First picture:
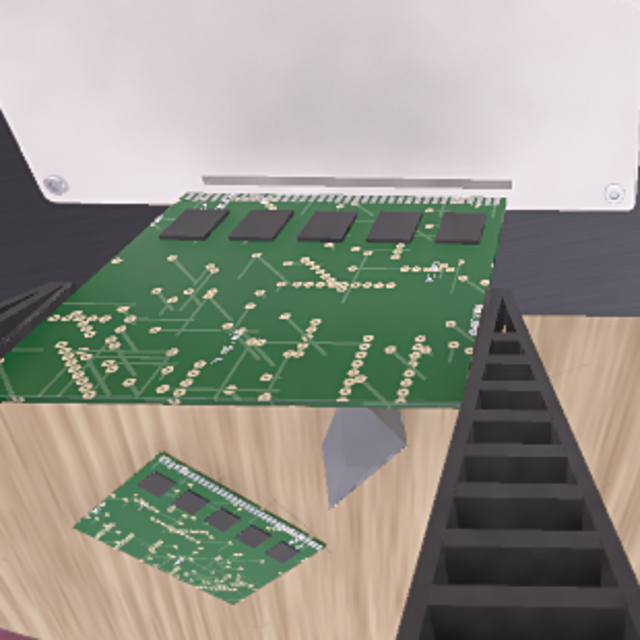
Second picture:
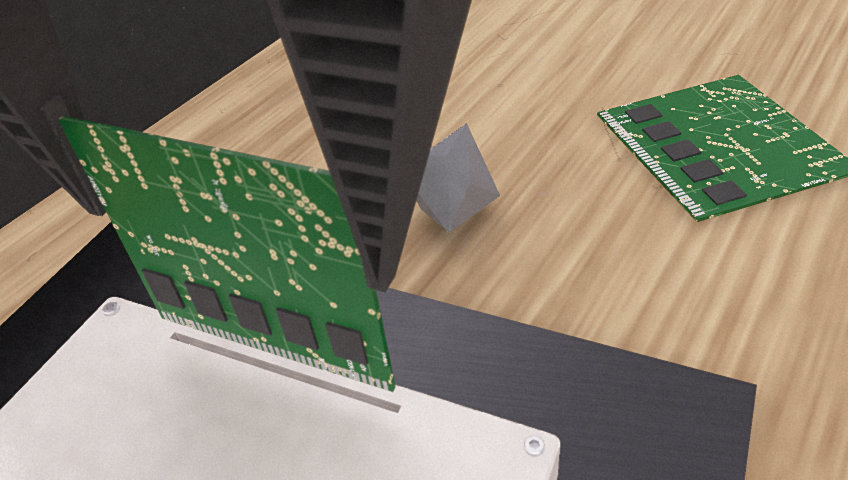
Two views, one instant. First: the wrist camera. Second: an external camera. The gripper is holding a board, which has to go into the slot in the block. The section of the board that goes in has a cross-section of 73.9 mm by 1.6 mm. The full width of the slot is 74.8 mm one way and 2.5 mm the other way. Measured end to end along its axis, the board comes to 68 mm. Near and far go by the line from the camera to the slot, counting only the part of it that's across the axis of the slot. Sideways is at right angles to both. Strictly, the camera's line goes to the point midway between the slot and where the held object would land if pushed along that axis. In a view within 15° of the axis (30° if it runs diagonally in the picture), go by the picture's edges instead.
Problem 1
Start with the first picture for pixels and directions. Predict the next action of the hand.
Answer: It's lined up and straight, so push it straight in.

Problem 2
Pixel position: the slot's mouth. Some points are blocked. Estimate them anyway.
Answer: [357, 182]

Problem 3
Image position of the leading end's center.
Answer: [347, 197]

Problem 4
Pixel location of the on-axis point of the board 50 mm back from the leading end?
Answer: [262, 328]

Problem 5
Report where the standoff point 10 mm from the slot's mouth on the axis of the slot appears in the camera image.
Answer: [345, 201]

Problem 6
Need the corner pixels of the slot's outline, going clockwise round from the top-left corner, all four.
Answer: [203, 175], [508, 180], [509, 189], [207, 184]

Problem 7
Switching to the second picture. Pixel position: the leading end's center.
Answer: [271, 351]

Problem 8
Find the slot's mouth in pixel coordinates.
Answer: [278, 369]

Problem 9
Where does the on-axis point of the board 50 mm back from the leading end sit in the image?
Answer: [218, 211]

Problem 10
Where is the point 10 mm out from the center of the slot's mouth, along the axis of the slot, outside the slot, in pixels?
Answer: [269, 347]

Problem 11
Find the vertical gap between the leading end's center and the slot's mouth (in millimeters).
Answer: 8.3 mm

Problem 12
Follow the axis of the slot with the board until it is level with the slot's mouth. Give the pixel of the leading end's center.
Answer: [278, 369]

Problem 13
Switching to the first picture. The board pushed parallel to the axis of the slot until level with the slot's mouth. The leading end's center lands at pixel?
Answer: [357, 182]

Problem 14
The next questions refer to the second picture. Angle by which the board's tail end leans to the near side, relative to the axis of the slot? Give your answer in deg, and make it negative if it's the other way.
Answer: 0

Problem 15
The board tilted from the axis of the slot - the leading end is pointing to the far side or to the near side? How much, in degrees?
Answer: 0°
